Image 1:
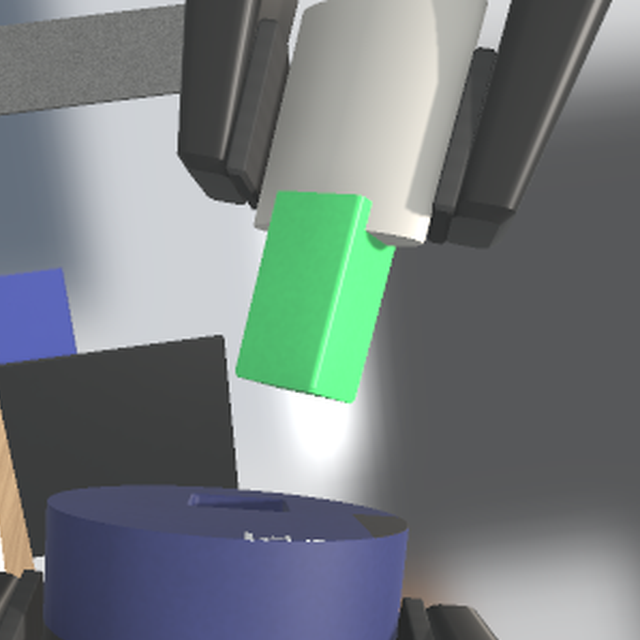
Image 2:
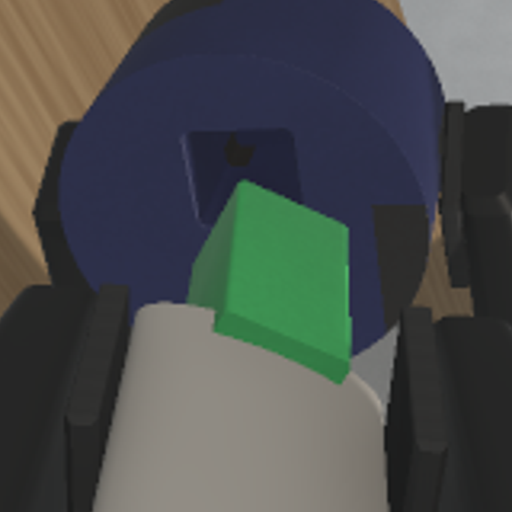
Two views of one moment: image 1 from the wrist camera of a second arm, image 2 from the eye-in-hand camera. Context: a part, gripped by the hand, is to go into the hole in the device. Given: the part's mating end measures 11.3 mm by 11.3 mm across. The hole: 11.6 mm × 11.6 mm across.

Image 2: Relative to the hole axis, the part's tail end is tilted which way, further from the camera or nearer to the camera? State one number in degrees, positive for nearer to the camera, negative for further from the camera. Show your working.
Tip at x=269, y=245
30 mm back along its center line: x=254, y=459
If it were straight, that would be at x=190, y=462
The difference has a component of 22.5 px nearer to the camera
At about 9.54 px/mm, that's 22.5 / 9.54 = 2.4 mm
Its tail end leans asin(2.4 / 30) = 5° that way, so its tip points further from the camera
Answer: 5
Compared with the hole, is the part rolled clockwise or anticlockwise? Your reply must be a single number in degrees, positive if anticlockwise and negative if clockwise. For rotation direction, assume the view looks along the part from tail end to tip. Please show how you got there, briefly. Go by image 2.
Across its tip, its midline runs from x=218, y=223 to x=319, y=267
Matched to the hole, that would run from x=213, y=250 to x=325, y=240
So it's rolled about 34° clockwise
Answer: -34
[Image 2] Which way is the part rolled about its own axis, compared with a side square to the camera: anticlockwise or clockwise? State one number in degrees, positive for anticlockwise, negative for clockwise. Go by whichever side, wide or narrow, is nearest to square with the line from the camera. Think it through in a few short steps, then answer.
Across its tip, its midline runs from x=218, y=223 to x=319, y=267
Square to the camera, that would run from x=213, y=241 to x=325, y=249
So it's rolled about 23° clockwise
Answer: -23
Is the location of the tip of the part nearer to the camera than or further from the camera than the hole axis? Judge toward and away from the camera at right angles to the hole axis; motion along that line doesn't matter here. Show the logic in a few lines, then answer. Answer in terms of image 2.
Image 2: tip at x=269, y=245, hole at x=243, y=180
Image 1: tip at x=294, y=390, hole at x=238, y=502
Let g be the gap along the axis, d the offset away from image 2's camera, and s the offset to the right in image 2
s ≈ 4.8 mm
In image 2 it looks 4.8 mm out along the axis: 0.55 g + 0.84 d - 0.03 s = 4.8
In image 1 it looks 14.0 mm out along the axis: 0.99 g - 0.11 d - 0.05 s = 14.0
Solving: g = 14.0 mm, d = -3.3 mm
Answer: nearer
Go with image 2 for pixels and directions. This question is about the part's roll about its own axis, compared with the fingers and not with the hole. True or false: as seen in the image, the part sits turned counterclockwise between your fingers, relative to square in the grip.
False
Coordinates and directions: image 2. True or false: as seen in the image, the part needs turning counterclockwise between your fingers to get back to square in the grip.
True
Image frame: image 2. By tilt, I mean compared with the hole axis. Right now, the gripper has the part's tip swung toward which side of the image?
Left
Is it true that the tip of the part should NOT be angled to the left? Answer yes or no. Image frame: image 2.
yes
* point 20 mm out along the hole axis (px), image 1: x=250, y=336
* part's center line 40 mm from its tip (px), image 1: x=382, y=39
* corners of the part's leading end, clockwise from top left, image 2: x=242, y=179, x=345, y=225, x=293, y=307, x=194, y=265
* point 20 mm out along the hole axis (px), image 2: x=197, y=288
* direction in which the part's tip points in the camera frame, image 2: [0.07, -0.51, 0.85]
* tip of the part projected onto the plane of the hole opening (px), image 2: x=295, y=172
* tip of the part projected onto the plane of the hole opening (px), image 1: x=284, y=504
